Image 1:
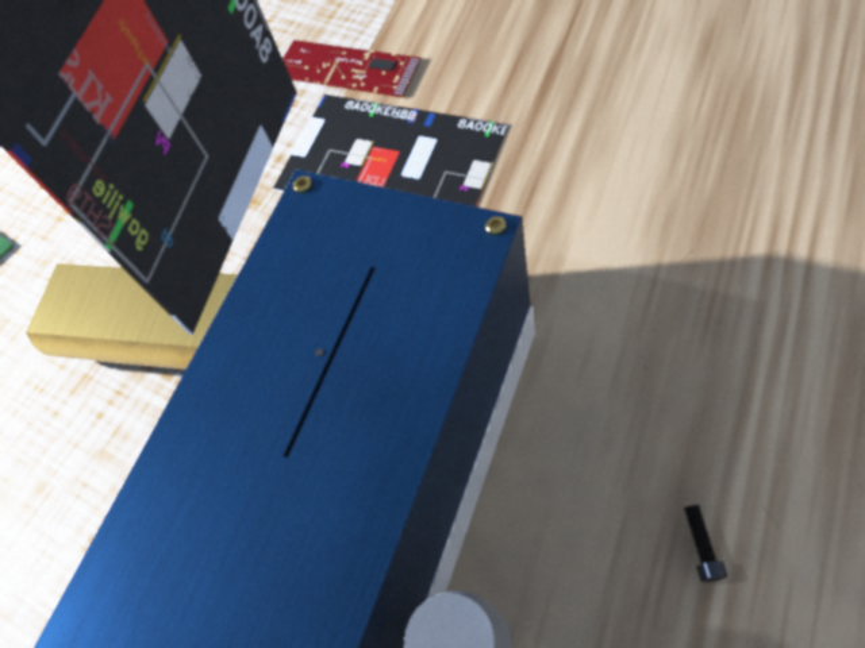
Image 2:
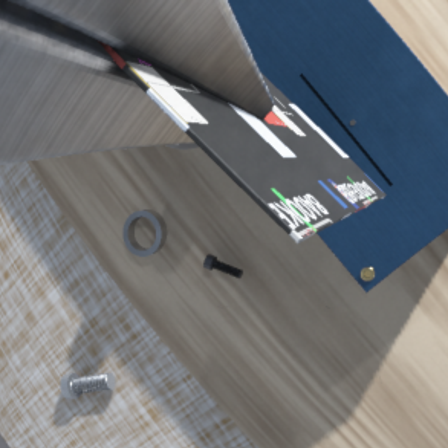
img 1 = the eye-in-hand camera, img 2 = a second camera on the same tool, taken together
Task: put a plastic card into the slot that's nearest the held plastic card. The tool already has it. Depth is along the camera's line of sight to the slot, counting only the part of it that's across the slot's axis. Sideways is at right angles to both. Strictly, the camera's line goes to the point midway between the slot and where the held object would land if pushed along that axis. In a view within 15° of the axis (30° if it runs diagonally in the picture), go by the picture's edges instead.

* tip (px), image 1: (248, 204)
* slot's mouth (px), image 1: (331, 356)
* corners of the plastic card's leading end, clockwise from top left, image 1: (291, 98), (295, 98), (196, 327), (192, 327)
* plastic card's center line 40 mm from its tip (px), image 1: (135, 25)
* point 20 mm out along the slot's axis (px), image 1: (307, 319)
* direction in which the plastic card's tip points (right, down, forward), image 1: [0.16, 0.46, 0.88]
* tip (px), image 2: (314, 126)
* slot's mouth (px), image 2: (345, 128)
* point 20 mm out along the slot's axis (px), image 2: (334, 125)
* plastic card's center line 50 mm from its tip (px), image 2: (249, 112)
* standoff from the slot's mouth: 58 mm
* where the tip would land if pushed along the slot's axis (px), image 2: (351, 135)
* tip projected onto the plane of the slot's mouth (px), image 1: (336, 344)
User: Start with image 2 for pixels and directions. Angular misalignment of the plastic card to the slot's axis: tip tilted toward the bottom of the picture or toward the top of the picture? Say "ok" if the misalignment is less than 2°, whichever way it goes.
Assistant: ok
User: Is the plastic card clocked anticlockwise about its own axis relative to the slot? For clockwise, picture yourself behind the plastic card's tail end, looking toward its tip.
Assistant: yes
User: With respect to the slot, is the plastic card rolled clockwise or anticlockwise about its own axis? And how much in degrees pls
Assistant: anticlockwise, 6°
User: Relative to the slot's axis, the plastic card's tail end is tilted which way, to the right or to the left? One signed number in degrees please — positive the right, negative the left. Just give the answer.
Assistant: 0
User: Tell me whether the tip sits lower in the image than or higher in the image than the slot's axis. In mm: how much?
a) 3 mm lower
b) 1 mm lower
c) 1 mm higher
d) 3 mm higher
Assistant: a
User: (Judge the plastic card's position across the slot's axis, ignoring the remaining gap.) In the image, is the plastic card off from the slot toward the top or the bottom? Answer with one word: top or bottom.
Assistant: bottom
